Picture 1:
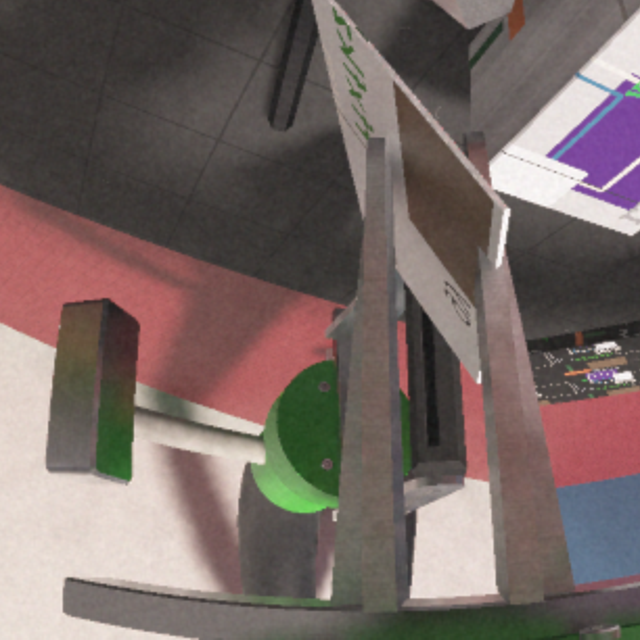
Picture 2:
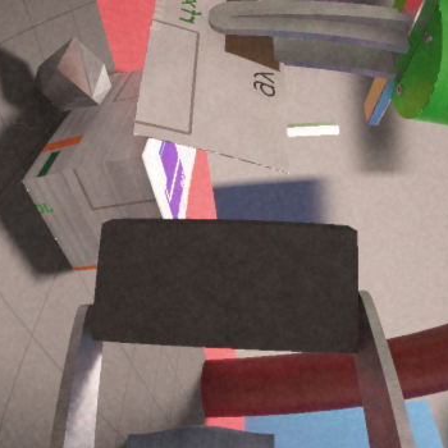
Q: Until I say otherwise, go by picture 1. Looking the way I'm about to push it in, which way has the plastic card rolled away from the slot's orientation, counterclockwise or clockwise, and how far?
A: Counterclockwise, 30°.
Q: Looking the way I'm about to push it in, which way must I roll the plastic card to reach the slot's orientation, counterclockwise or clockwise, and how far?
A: Clockwise, 30°.
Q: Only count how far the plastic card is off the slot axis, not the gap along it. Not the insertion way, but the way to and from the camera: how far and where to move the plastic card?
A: 7 mm closer to the camera
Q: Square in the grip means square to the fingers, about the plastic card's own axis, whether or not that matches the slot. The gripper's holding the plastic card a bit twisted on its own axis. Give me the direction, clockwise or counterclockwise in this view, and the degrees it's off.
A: Counterclockwise, 30°
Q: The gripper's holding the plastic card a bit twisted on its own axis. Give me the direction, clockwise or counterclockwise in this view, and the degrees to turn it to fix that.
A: Clockwise, 30°
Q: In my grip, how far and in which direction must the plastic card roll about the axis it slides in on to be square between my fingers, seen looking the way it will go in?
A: 30° clockwise
